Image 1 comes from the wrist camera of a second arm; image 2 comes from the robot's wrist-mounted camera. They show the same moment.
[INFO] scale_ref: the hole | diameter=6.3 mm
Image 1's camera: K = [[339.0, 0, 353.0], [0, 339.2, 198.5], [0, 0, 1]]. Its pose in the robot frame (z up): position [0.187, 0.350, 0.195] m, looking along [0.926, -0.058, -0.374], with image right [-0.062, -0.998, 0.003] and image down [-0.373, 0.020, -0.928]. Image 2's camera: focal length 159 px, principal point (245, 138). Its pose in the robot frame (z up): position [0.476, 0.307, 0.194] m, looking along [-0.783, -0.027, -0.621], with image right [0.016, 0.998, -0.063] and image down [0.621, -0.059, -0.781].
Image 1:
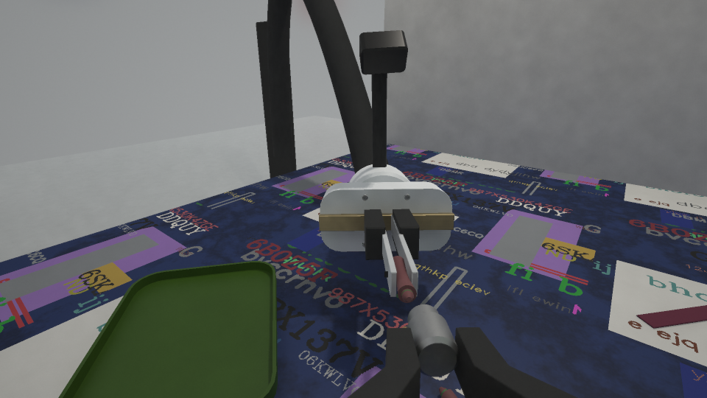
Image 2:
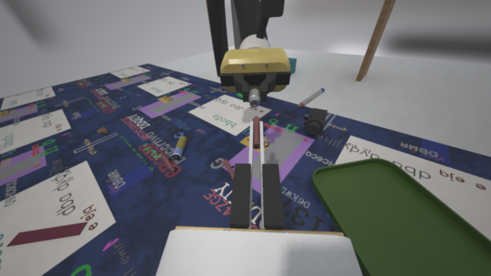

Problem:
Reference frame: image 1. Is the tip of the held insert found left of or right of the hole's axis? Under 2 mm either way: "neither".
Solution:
Left

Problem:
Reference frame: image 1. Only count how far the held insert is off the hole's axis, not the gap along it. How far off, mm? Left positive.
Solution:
3 mm

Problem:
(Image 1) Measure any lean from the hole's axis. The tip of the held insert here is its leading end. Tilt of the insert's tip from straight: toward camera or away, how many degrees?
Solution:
Toward, 2.3°

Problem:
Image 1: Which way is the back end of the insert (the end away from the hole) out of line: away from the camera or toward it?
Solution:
Away from the camera

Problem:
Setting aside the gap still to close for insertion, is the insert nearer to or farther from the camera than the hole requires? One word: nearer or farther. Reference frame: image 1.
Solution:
farther
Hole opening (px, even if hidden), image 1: (423, 318)
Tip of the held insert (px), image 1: (408, 299)
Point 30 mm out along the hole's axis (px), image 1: (411, 282)
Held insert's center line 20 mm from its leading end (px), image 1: (403, 281)
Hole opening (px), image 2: (254, 103)
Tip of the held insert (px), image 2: (256, 116)
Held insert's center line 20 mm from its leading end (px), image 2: (256, 128)
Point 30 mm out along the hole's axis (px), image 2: (254, 119)
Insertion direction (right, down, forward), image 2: [0.05, -0.74, 0.67]
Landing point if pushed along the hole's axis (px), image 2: (256, 106)
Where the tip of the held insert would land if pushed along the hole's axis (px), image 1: (416, 326)
